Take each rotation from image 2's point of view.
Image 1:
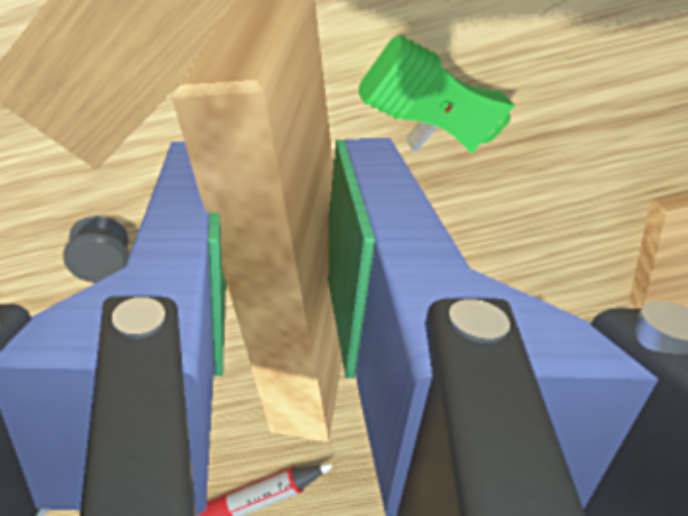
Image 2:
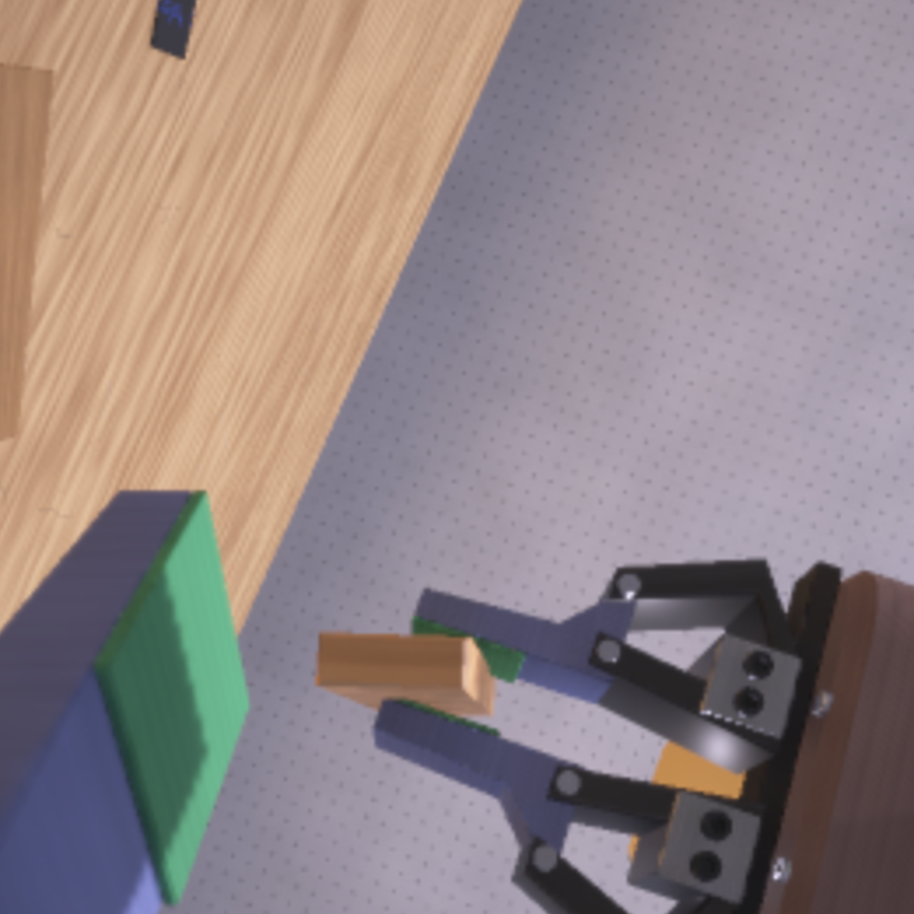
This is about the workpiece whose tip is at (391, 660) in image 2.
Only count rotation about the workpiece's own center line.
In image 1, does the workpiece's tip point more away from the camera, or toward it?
Away

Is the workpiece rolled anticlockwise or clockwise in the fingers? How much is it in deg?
15° anticlockwise
